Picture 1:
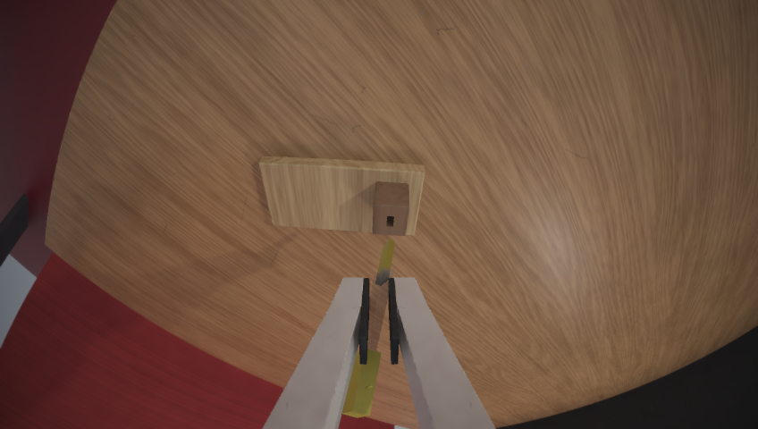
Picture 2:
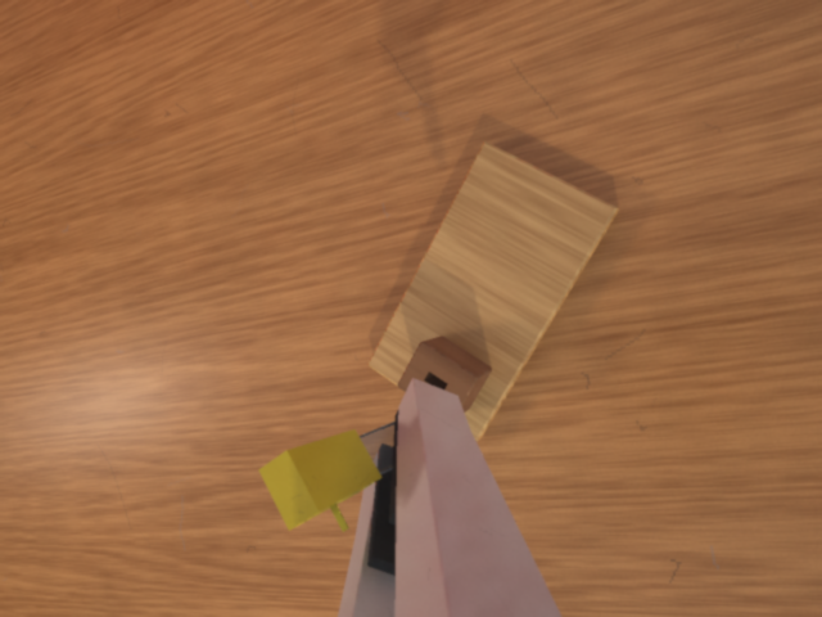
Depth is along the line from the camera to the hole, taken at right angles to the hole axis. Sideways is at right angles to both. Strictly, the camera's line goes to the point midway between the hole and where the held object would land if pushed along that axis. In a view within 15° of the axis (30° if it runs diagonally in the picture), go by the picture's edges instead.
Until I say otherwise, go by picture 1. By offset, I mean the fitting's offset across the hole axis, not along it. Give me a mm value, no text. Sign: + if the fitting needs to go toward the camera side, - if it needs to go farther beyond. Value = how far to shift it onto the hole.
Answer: -11.4

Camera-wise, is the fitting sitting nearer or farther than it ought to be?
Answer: nearer

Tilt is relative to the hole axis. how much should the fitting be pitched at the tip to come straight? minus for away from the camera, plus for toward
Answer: -1.8°

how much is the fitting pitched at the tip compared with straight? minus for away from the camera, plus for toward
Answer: +1.8°

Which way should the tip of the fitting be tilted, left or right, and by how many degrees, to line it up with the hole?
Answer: Left, 6.4 degrees

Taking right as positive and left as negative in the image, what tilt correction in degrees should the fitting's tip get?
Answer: -6.4°

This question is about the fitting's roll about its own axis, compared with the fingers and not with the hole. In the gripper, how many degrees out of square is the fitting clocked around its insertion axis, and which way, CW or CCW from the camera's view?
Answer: 26.7° CW

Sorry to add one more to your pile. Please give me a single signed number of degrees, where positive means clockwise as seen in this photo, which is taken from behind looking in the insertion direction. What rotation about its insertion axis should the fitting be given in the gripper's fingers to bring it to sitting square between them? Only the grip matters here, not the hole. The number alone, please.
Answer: -26.7

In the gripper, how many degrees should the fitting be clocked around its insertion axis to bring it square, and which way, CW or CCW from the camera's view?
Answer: 26.7° CCW

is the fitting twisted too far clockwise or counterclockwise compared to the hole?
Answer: clockwise

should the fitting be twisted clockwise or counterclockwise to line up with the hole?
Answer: counterclockwise

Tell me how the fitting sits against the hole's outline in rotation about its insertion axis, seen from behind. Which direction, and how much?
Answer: Clockwise, 24.4 degrees
